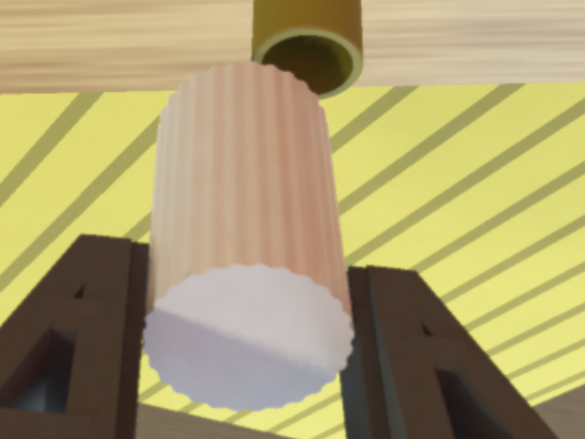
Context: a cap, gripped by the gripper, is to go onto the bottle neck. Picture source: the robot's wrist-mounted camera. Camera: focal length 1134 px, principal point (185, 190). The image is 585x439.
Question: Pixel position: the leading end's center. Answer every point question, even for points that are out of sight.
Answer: (242, 133)

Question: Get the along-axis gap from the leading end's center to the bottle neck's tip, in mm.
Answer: 6

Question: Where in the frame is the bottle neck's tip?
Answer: (306, 66)

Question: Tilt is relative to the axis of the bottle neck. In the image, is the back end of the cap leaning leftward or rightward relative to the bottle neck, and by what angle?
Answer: Rightward, 3°

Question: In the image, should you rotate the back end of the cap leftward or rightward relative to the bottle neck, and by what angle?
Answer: Leftward, 3°

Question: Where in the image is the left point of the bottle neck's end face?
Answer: (250, 65)

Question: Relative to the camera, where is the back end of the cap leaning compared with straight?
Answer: Toward the camera

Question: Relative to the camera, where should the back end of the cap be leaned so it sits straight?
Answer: Away from the camera

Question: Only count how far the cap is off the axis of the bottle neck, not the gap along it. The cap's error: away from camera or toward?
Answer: Away from the camera.

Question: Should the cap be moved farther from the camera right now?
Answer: No

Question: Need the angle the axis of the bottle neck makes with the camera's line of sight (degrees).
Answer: 48

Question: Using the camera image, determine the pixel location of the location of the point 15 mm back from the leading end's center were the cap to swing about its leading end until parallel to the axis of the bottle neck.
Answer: (236, 271)

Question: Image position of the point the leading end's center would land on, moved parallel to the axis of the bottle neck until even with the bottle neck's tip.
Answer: (244, 82)

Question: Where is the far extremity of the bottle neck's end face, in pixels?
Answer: (304, 102)

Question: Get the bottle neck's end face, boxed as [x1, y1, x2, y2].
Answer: [251, 27, 363, 102]
